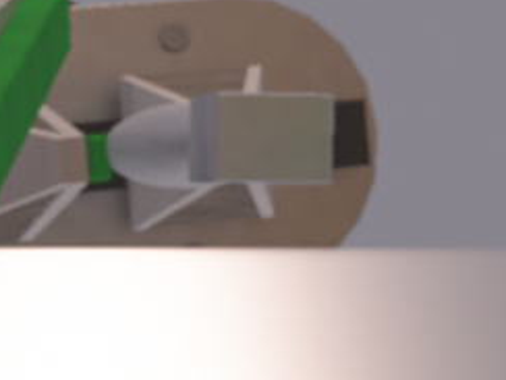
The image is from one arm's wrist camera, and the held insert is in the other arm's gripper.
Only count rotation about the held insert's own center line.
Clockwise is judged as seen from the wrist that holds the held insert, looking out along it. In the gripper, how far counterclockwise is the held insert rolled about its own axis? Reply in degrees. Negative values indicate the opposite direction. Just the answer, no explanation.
5.8

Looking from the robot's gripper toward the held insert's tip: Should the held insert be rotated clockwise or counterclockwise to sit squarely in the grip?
clockwise
